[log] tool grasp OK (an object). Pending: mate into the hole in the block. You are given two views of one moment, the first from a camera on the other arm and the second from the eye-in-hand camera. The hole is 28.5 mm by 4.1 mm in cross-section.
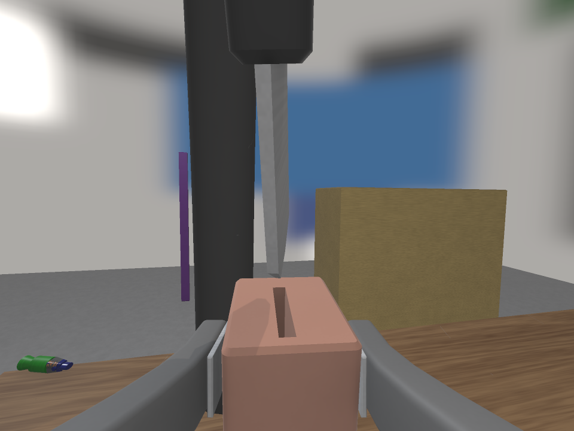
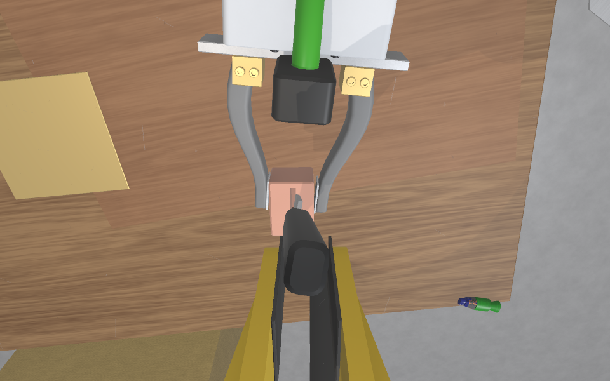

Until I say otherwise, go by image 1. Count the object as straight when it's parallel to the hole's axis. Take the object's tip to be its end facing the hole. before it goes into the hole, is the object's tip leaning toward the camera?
no
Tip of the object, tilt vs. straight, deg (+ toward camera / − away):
-20°
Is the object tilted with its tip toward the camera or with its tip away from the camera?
It's tilted 20° with its tip away from the camera.
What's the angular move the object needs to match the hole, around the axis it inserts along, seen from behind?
11 degrees counterclockwise
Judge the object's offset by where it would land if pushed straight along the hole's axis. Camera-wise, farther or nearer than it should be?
Nearer
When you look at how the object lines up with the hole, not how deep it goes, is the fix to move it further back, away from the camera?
Yes
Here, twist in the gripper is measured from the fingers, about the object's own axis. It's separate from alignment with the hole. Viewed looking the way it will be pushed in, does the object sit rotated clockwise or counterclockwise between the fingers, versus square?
clockwise
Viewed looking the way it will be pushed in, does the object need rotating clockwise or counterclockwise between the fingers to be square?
counterclockwise
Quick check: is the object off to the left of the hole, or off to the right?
It's off to the left.
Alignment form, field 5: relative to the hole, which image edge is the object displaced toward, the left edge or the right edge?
Left edge
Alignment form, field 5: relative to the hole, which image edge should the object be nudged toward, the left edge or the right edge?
Right edge
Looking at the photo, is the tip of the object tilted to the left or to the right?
To the right.
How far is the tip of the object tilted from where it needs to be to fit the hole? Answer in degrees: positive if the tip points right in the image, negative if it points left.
+2°
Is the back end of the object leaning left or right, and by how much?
Left, 2°
